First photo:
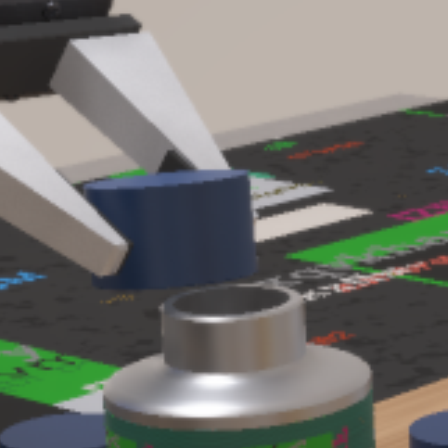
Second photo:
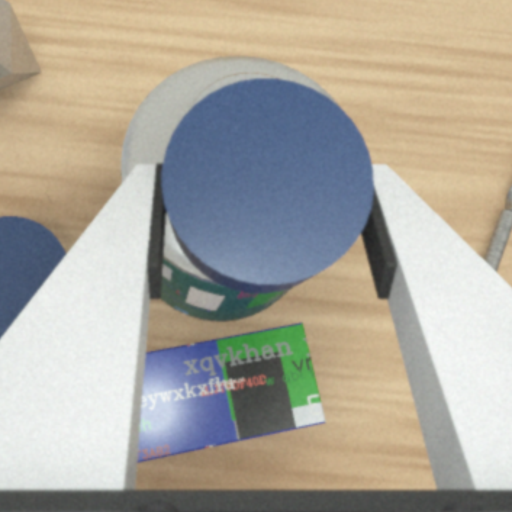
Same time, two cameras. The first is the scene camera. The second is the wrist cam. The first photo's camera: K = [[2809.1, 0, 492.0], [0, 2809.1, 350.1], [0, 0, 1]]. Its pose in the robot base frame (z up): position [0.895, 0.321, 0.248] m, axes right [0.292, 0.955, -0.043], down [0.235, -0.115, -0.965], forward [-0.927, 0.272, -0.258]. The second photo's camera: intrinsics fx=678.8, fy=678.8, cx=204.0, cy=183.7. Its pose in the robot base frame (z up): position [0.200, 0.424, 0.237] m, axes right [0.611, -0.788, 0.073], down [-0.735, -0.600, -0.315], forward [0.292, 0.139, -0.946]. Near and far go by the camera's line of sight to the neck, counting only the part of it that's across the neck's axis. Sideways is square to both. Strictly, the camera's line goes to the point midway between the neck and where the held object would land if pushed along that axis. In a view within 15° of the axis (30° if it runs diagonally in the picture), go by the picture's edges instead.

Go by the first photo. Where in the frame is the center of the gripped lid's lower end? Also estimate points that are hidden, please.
[175, 278]
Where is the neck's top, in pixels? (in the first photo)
[231, 300]
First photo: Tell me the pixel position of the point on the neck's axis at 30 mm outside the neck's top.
[223, 175]
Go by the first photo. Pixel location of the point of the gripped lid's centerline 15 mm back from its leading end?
[169, 216]
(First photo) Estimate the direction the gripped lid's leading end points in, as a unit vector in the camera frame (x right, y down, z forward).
[0.08, 0.99, 0.15]
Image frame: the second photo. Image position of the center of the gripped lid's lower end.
[257, 203]
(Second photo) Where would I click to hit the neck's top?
[254, 135]
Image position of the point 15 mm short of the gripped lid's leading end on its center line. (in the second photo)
[263, 188]
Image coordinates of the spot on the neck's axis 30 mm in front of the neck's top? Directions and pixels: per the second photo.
[277, 75]
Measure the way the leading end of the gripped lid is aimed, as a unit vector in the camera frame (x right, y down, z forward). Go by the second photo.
[0.00, 0.23, 0.97]
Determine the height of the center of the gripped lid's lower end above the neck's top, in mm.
3.5
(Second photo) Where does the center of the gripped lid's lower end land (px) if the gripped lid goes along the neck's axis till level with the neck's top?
[255, 207]
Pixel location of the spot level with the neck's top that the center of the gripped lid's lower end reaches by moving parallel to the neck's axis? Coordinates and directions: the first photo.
[176, 292]
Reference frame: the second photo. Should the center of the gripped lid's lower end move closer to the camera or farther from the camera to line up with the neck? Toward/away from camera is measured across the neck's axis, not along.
farther
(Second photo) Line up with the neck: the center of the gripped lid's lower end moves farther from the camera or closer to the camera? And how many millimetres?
16.1 mm farther
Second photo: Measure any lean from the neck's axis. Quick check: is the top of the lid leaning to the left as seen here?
Yes.
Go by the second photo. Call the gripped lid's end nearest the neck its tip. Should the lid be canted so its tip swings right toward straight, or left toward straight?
Left
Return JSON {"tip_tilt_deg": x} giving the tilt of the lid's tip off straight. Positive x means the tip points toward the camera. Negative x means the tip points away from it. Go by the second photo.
{"tip_tilt_deg": -7}
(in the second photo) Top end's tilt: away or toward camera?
toward
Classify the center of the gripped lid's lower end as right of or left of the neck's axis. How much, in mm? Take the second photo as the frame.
6.7 mm right
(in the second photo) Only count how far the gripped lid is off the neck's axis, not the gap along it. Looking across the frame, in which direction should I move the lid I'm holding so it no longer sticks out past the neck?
To the left.
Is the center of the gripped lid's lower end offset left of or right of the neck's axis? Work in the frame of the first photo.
left
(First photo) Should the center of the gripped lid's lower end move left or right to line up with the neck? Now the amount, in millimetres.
12.9 mm right
